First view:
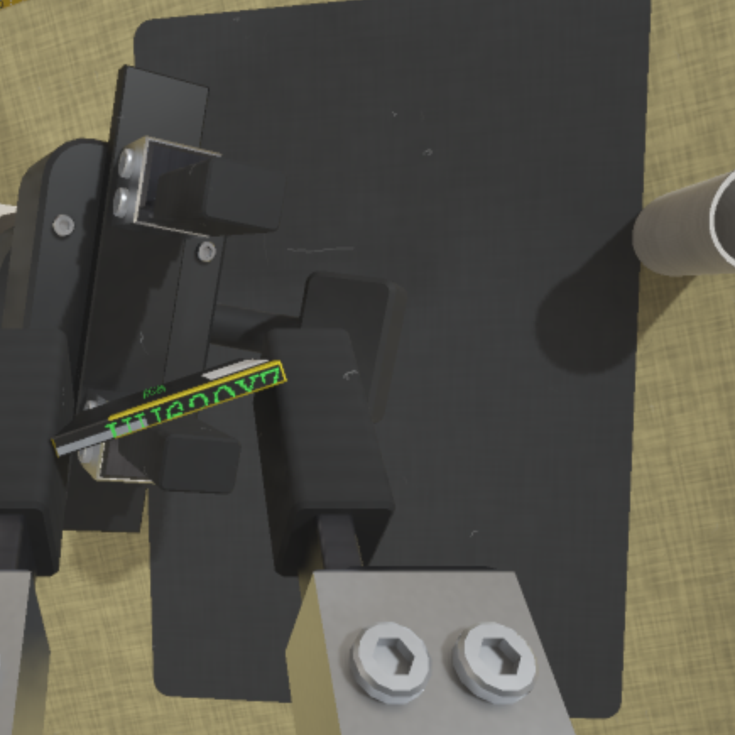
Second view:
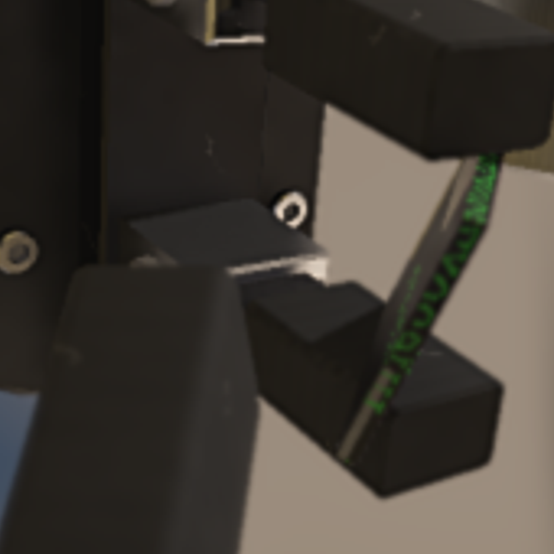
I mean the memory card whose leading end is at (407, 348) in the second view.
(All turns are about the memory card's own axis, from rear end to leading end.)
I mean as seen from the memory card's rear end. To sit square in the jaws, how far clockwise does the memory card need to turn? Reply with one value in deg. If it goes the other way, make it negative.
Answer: 19

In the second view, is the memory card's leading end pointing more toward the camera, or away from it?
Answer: Toward
